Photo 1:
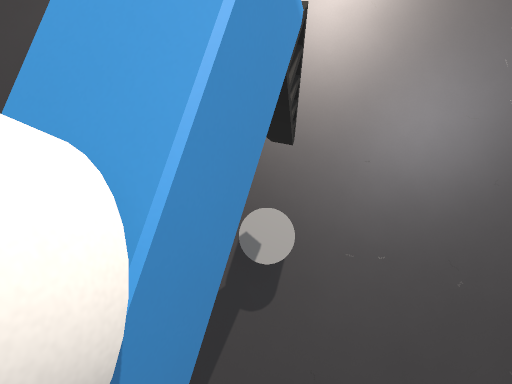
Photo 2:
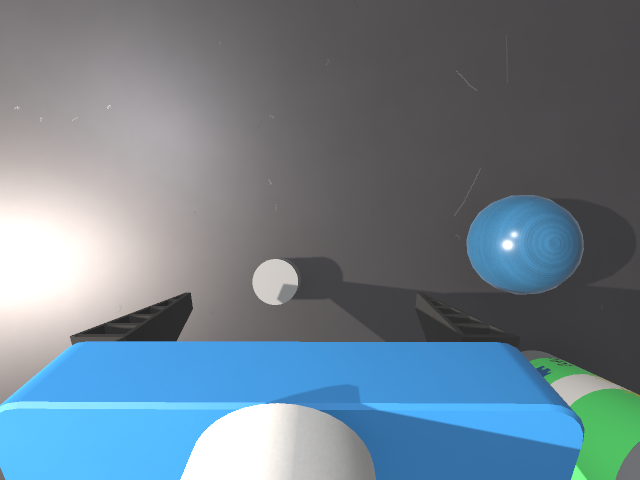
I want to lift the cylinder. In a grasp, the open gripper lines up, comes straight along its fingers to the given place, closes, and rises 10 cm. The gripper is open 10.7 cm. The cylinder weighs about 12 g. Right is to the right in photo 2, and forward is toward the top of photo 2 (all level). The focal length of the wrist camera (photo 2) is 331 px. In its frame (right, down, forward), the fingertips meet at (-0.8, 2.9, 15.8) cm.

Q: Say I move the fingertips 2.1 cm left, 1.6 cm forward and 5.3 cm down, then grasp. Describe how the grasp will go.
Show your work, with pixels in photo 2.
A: Open fingertips: (192, 262) and (359, 262)
Their height above the table: 0.5 cm
Way in: clear.
The fingers overlap it by 2.1 cm from their tips.
Width at the pads: 2.6 cm
Once gripped, the pads press on it head-on.
Weight: about 12 g
Center of mass: (278, 280)
The pads can hold that.
Answer: It's held firmly, and lifts cleanly.

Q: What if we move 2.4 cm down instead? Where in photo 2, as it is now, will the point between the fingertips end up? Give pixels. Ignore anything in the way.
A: (306, 294)

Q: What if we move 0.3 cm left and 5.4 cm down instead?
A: (303, 288)
